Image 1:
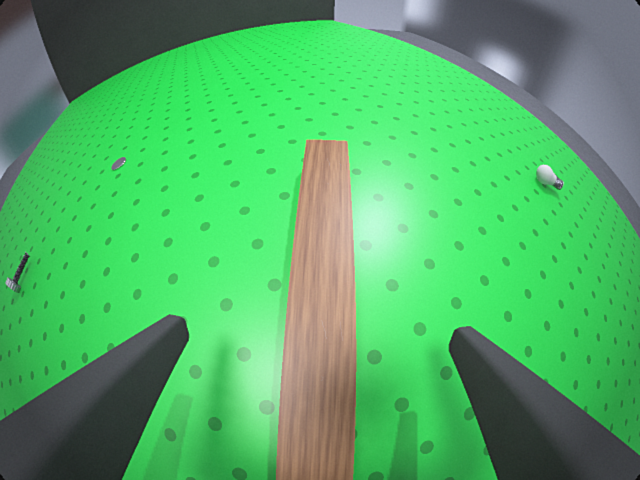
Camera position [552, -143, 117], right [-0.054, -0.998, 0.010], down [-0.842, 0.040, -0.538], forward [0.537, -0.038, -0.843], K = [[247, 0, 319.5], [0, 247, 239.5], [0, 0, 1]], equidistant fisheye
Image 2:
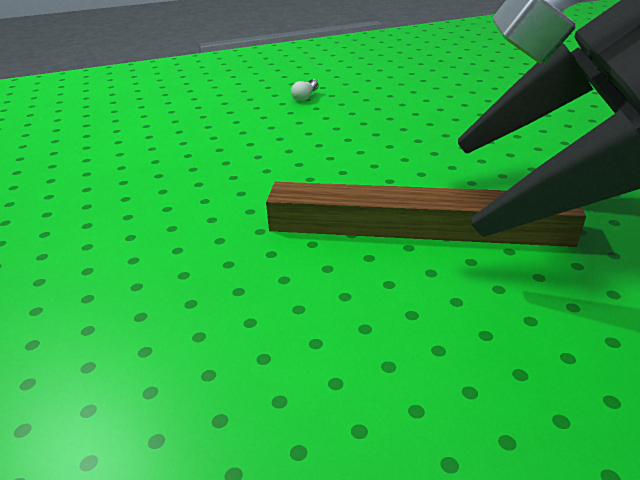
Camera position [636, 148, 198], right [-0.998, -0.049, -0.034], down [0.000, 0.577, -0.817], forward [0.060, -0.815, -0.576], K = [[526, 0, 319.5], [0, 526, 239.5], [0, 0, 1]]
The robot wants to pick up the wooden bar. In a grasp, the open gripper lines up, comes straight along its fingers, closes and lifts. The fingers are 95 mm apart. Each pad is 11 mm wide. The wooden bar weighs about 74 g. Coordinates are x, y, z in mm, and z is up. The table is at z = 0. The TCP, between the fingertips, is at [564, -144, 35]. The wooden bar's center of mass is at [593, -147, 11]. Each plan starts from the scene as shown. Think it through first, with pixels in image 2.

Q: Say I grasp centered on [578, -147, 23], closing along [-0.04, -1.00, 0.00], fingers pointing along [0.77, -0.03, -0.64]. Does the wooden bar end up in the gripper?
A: Open fingertips: [451, 239] and [436, 162]
Their height above the table: 23 mm
Way in: clear.
The fingers overlap it by 6 mm from their tips.
Width at the pads: 27 mm
Once gripped, the pads press on it head-on.
Weight: about 74 g
Center of mass: [418, 212]
The pads can hold that.
Answer: Yes

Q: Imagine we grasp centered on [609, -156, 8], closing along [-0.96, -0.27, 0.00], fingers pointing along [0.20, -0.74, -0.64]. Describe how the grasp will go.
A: Open fingertips: [322, 220] and [457, 200]
Their height above the table: 8 mm
Way in: a finger hits the wooden bar at [485, 199].
Answer: A finger hits the wooden bar on the way in.

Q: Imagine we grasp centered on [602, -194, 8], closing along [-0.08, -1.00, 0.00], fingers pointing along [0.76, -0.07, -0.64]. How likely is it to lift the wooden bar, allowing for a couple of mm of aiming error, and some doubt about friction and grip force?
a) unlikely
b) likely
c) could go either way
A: Open fingertips: [397, 217] and [398, 153]
Their height above the table: 8 mm
Way in: a finger hits the wooden bar at [440, 204].
Answer: a

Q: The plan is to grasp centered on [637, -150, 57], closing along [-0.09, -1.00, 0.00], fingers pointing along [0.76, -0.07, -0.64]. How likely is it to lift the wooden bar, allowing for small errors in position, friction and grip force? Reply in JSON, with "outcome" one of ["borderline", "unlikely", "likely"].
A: Open fingertips: [342, 186] and [357, 118]
Their height above the table: 57 mm
Way in: clear.
Between the pads: nothing. They close 39 mm to the side of it.
Answer: {"outcome": "unlikely"}

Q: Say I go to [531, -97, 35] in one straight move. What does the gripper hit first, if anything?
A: Path of the gripper's tip: [467, 182] to [545, 223]
Height above the table: 35 mm to 35 mm
Nothing is in the way.
Answer: Nothing

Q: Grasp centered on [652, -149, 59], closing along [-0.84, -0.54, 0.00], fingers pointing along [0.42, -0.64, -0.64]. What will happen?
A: Open fingertips: [255, 165] and [389, 128]
Their height above the table: 59 mm
Way in: clear.
Between the pads: nothing. They close 41 mm to the side of it.
Answer: The fingers miss it, and close on air.

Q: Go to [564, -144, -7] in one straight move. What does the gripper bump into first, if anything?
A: Path of the gripper's tip: [467, 182] to [459, 238]
Height above the table: 35 mm to -7 mm
After 32 mm, a finger hits the table at [462, 190].
Answer: The table
